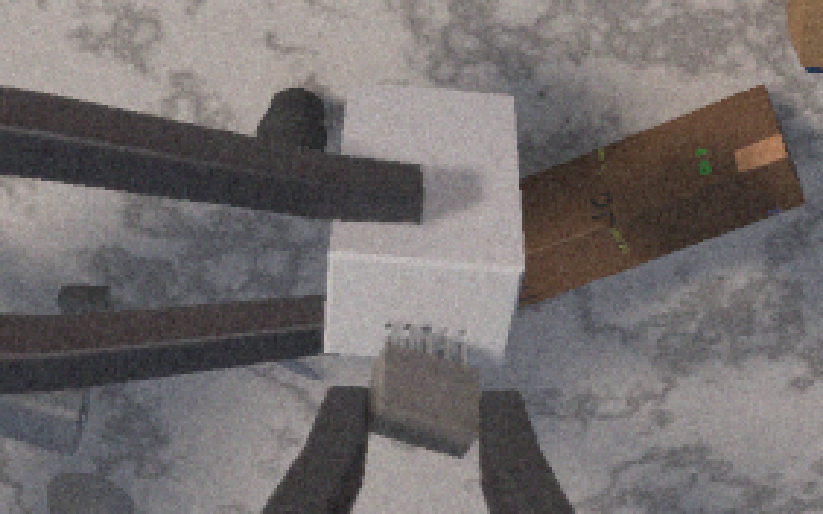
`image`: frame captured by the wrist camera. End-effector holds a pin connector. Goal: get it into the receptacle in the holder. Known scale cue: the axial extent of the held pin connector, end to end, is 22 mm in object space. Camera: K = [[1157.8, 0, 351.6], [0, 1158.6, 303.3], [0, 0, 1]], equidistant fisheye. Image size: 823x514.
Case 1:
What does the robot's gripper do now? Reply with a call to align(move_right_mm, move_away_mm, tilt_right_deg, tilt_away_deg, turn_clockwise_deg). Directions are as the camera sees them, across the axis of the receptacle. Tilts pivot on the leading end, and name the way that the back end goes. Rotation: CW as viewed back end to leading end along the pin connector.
align(0.0, 0.0, 0, -1, -17)
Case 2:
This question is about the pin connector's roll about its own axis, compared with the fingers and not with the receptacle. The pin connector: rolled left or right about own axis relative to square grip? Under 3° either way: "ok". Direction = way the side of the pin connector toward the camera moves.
right
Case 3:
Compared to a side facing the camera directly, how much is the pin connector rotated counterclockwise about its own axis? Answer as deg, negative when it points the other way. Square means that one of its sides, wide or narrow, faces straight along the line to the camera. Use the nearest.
-22
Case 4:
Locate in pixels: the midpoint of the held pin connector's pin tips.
[426, 341]
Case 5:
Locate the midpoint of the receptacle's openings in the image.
[426, 336]
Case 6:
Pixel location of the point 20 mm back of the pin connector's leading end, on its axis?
[423, 423]
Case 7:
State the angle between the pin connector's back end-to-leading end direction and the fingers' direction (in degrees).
19°
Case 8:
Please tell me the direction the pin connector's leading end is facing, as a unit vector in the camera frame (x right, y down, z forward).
[0.06, -0.70, 0.71]
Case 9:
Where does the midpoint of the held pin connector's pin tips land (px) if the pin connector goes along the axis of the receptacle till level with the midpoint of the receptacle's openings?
[426, 336]
